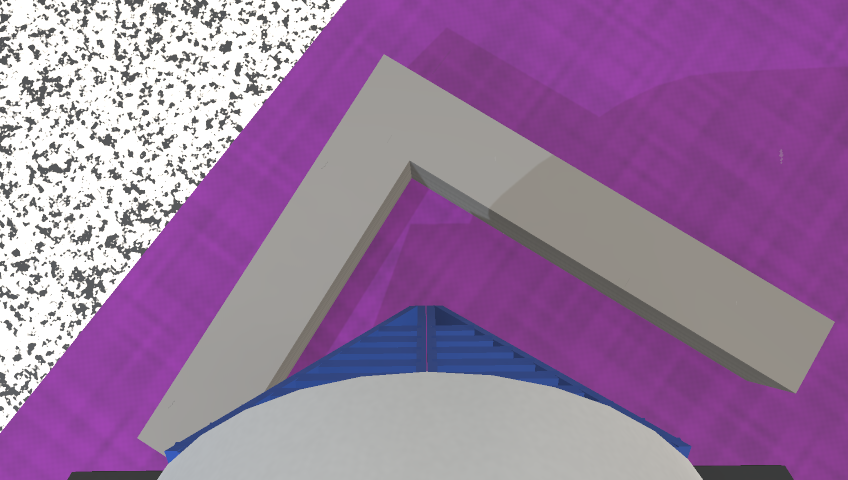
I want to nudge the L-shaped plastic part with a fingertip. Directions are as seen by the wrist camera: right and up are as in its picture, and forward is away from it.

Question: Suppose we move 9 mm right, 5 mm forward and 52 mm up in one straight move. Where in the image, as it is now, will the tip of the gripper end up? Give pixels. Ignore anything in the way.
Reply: [470, 68]

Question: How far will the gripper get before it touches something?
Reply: About 24 mm
